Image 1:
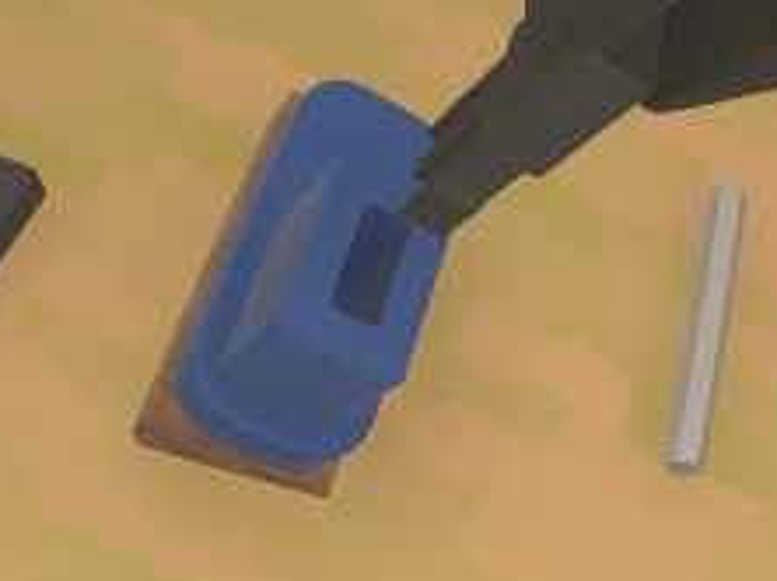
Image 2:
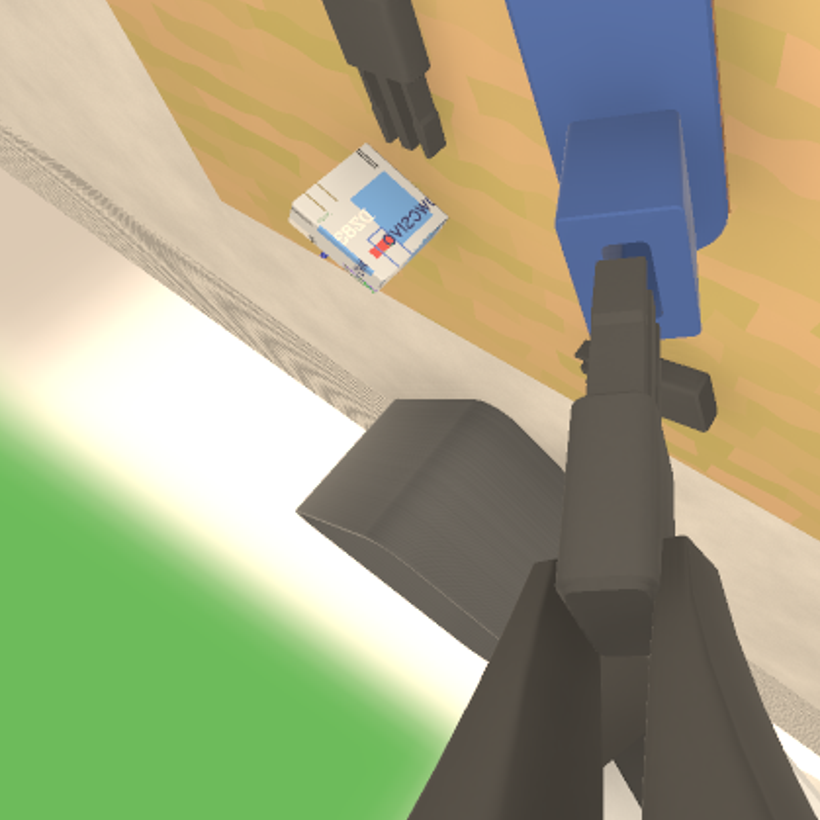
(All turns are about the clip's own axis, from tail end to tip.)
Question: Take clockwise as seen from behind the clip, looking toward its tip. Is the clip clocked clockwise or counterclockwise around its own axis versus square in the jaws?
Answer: Clockwise

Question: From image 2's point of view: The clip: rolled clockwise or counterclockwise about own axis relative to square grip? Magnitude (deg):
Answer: Clockwise, 15°
